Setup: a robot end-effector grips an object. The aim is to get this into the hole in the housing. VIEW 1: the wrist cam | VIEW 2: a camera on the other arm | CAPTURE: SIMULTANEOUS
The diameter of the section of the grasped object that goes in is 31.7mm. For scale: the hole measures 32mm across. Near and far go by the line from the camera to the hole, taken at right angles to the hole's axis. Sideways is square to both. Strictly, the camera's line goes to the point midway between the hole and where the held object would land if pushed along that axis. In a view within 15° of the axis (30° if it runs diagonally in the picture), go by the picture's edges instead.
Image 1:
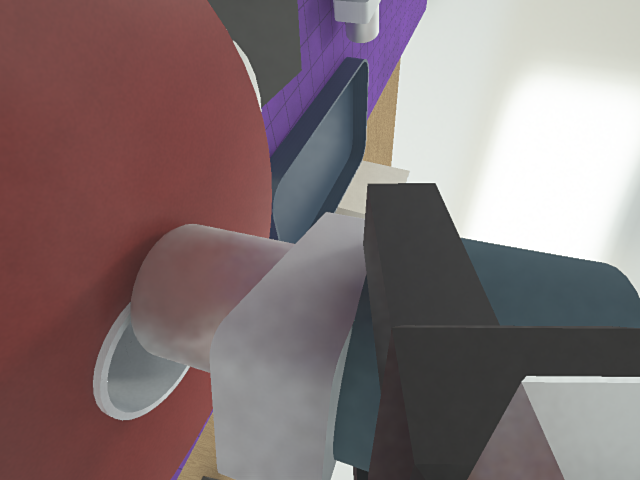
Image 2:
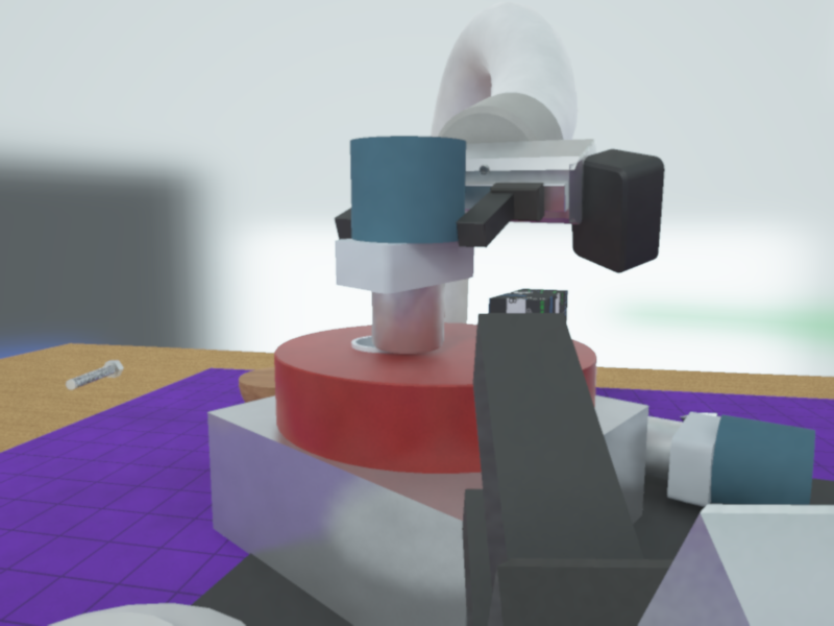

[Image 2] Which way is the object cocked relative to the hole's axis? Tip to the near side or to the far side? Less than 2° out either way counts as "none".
far side
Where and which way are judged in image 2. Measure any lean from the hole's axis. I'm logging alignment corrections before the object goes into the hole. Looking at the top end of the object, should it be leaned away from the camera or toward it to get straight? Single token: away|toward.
away
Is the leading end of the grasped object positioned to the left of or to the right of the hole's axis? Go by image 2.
right
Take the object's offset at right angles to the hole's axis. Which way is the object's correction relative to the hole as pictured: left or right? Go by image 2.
Left
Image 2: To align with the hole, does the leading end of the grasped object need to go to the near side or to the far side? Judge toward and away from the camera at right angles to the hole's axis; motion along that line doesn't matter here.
far side
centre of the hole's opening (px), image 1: [162, 346]
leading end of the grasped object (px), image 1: [177, 287]
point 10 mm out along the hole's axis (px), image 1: [195, 361]
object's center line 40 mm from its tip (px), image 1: [338, 328]
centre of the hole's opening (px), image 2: [389, 341]
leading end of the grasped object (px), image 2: [407, 343]
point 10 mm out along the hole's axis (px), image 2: [389, 320]
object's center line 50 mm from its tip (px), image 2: [408, 229]
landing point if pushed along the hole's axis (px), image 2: [407, 347]
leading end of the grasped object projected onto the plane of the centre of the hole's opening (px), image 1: [172, 285]
